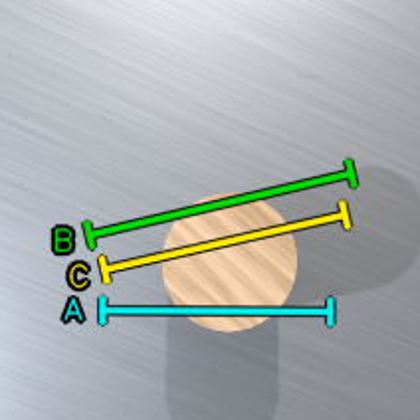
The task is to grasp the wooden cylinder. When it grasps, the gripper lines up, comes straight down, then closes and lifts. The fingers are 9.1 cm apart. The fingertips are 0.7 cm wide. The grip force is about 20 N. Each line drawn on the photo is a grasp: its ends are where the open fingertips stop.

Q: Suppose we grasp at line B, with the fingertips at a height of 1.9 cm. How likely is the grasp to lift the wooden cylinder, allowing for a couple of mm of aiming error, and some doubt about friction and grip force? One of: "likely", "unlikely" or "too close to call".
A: unlikely
